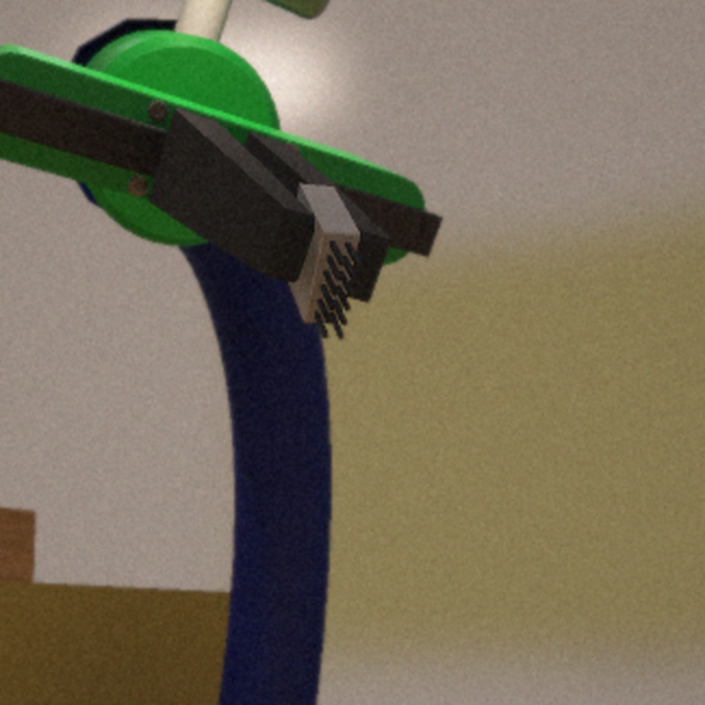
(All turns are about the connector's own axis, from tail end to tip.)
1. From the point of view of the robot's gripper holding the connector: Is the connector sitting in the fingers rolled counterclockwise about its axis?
No

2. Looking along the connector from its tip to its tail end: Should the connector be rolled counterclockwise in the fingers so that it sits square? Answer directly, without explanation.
No

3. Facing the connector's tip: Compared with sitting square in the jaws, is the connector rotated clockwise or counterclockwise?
Counterclockwise

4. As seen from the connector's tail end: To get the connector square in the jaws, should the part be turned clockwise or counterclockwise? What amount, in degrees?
Counterclockwise, 12°
